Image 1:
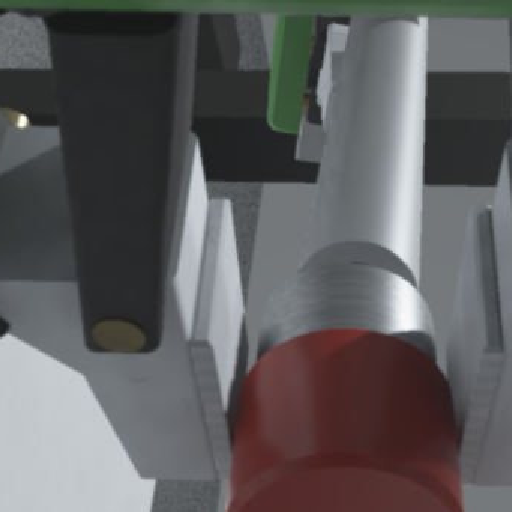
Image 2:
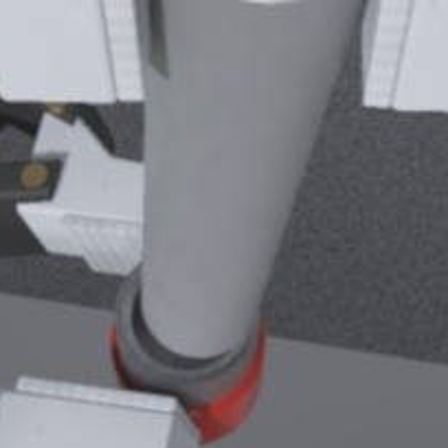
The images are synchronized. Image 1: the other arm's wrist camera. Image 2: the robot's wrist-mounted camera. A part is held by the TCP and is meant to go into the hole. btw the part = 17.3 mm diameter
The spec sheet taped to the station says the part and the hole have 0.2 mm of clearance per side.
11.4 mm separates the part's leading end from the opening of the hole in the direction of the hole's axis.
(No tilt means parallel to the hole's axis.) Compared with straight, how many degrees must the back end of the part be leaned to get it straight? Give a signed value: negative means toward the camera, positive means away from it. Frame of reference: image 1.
-4°
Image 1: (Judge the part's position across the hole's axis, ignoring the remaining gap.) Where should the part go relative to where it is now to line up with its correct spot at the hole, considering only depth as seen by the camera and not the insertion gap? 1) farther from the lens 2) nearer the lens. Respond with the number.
2
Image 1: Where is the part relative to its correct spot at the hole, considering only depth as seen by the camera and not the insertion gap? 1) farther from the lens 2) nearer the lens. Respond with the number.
1
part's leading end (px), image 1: [356, 295]
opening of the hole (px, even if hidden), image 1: [346, 335]
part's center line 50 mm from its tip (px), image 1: [375, 137]
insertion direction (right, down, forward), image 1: [-0.01, 0.74, -0.68]
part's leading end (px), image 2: [200, 298]
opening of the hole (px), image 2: [187, 312]
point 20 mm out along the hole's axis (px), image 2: [185, 265]
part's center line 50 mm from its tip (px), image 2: [219, 184]
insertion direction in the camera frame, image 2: [-0.03, 0.49, 0.87]
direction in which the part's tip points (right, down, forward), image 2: [-0.08, 0.42, 0.91]
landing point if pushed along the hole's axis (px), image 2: [200, 323]
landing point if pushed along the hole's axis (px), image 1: [357, 349]
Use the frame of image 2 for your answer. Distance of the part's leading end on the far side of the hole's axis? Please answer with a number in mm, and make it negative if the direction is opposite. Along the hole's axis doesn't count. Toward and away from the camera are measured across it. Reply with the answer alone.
-1.9
